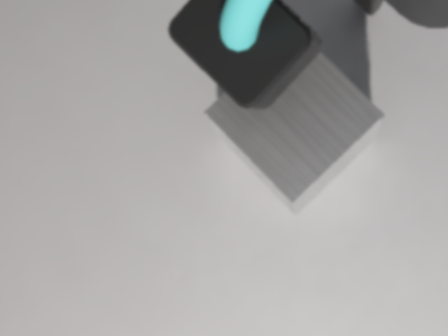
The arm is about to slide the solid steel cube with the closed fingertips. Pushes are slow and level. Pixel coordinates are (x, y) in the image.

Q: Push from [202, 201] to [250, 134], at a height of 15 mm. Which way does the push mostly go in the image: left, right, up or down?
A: up

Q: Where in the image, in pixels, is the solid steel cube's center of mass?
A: [295, 126]

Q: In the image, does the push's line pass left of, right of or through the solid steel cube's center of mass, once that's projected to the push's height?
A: Left of it

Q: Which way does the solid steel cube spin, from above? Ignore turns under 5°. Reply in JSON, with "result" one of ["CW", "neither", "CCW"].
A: {"result": "CW"}
